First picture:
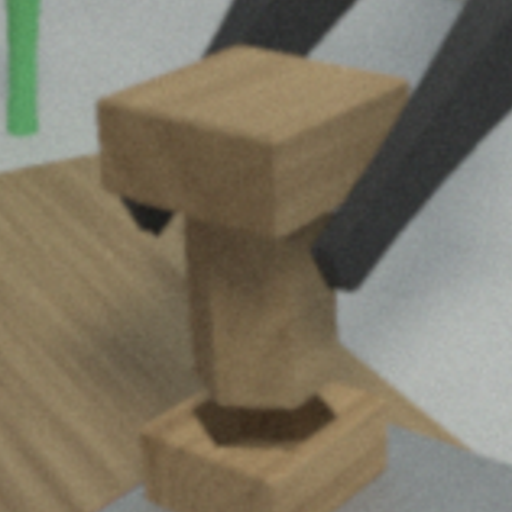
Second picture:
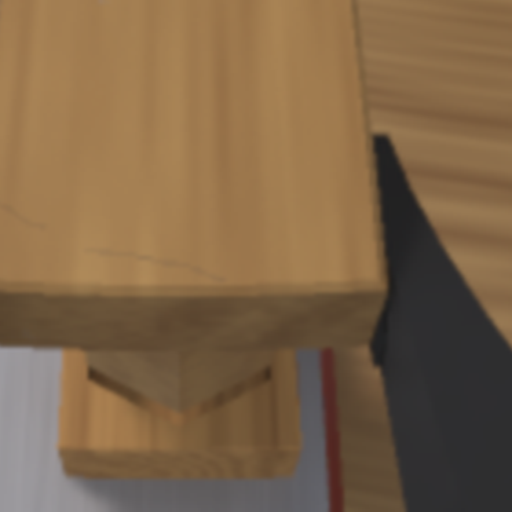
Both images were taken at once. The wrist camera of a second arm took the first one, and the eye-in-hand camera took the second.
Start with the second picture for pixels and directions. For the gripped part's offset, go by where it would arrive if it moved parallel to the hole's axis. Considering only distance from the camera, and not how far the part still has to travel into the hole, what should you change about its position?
Move it farther from the camera

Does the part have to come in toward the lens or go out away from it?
out
